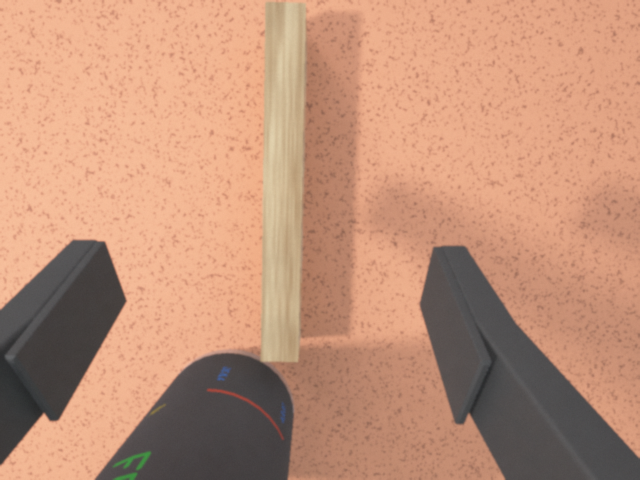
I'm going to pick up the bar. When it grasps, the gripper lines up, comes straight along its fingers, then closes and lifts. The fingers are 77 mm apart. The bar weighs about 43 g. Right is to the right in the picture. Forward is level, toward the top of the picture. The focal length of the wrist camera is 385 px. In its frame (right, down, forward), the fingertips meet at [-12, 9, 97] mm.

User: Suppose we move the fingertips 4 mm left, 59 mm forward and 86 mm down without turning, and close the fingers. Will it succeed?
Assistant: Yes

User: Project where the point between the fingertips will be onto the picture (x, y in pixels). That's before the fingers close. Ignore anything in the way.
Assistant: [282, 112]

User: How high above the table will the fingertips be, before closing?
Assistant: 10 mm
